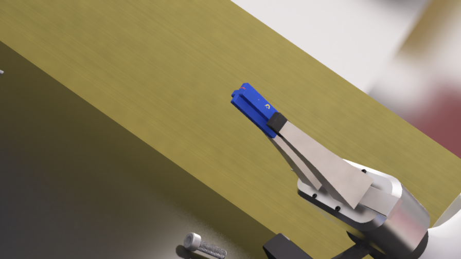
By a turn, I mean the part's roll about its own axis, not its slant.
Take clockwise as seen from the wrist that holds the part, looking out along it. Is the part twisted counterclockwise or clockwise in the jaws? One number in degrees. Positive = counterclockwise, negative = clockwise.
-8
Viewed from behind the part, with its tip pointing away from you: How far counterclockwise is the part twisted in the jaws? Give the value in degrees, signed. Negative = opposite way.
-8
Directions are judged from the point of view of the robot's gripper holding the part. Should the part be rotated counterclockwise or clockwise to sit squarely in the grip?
counterclockwise
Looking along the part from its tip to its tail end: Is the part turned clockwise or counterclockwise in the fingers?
counterclockwise
